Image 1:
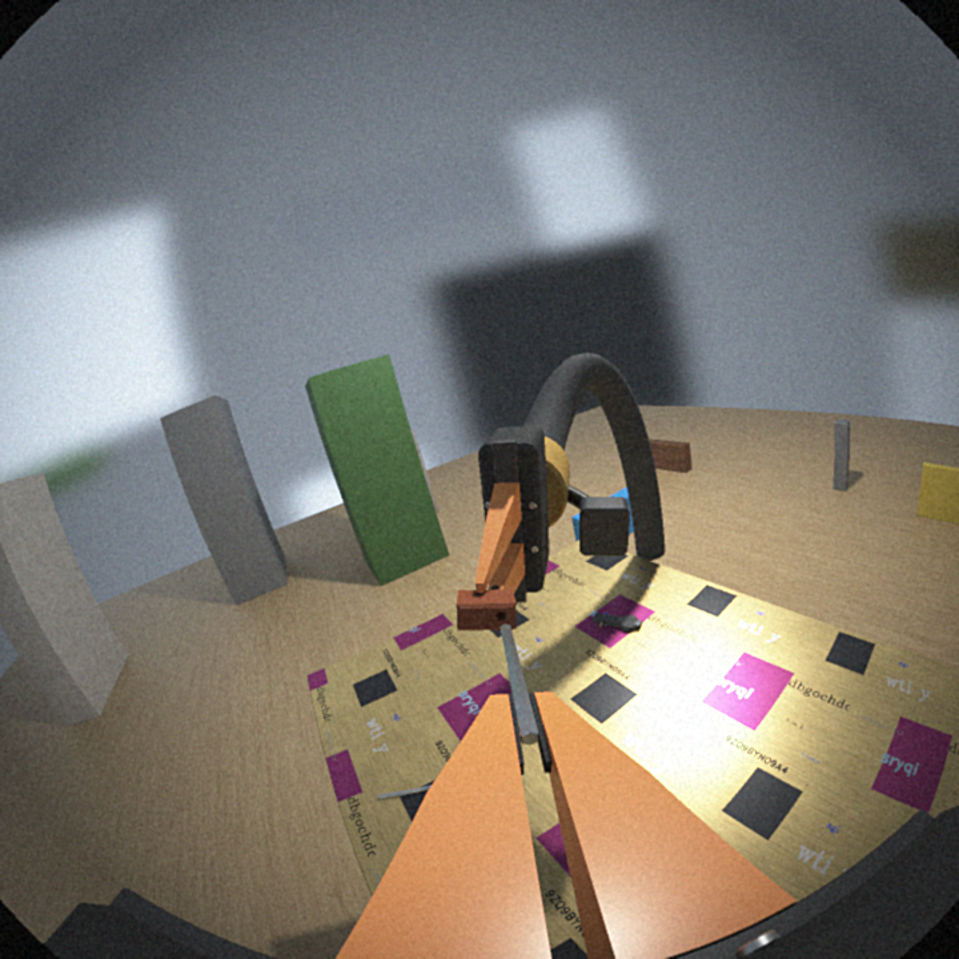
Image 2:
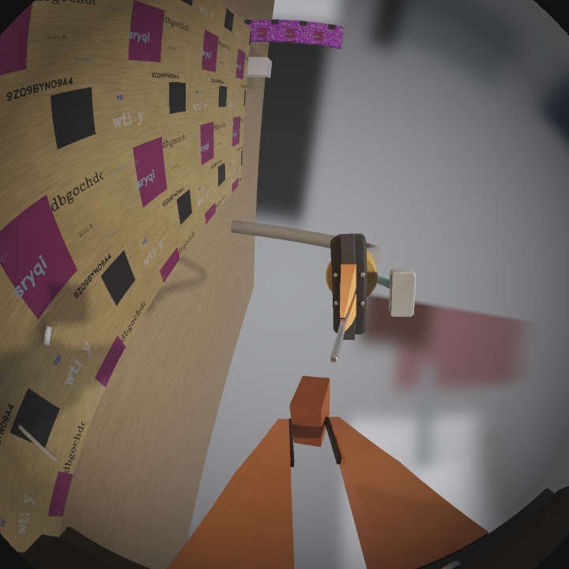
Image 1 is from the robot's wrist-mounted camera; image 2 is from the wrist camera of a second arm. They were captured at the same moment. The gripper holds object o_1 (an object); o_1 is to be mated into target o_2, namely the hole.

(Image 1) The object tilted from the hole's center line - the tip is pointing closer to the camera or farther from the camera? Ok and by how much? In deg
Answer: farther, 1°
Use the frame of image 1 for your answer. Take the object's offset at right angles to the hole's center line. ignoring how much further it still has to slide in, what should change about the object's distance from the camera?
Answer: make it farther
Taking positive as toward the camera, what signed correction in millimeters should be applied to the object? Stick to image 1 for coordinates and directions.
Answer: -4.1 mm
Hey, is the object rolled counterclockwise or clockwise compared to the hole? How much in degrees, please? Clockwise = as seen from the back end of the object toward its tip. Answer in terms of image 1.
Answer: Can't tell exactly from this view: probably between 34° clockwise and 4° clockwise. A closer look or another angle would help.
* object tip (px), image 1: (505, 628)
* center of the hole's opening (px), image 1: (501, 616)
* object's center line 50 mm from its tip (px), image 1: (519, 690)
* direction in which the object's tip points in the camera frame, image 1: [-0.02, -0.01, 1.00]
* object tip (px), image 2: (333, 359)
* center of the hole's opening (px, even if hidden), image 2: (318, 385)
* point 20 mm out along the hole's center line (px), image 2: (325, 364)
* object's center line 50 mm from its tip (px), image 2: (343, 323)
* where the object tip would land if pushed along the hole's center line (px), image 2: (326, 386)
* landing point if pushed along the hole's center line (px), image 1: (502, 608)
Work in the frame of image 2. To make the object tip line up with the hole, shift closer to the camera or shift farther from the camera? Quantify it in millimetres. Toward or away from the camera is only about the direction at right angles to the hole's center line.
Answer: farther, 1.3 mm
